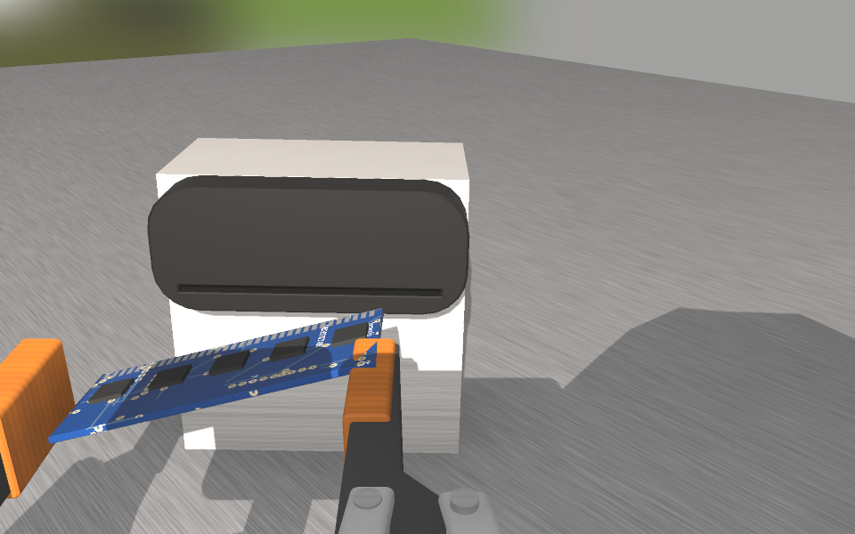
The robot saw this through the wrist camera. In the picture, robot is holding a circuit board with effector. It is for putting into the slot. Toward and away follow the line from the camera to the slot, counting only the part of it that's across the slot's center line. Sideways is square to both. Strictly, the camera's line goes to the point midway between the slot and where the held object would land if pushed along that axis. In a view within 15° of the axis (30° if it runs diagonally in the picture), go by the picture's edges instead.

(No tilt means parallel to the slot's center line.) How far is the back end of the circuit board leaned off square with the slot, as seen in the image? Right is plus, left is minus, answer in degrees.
-1.6°
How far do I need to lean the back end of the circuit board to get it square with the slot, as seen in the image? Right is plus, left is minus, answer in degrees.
1.6°
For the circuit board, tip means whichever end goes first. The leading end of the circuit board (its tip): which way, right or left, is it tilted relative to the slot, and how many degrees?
Right, 1.6°
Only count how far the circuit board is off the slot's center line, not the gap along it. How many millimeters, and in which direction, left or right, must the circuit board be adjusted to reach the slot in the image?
11.1 mm, right
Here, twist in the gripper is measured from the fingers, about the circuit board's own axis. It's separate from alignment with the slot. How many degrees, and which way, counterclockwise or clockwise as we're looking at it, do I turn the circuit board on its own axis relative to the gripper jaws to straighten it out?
14.2 degrees clockwise
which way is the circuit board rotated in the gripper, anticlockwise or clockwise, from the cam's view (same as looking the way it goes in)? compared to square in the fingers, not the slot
anticlockwise
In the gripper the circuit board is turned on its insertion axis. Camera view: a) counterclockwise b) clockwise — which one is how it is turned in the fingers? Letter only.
a
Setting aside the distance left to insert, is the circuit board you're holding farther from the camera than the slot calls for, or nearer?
Farther
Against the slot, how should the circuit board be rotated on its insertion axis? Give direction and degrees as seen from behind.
Clockwise 15.3°
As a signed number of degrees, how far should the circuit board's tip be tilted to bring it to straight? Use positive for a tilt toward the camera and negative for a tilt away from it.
+3.7°
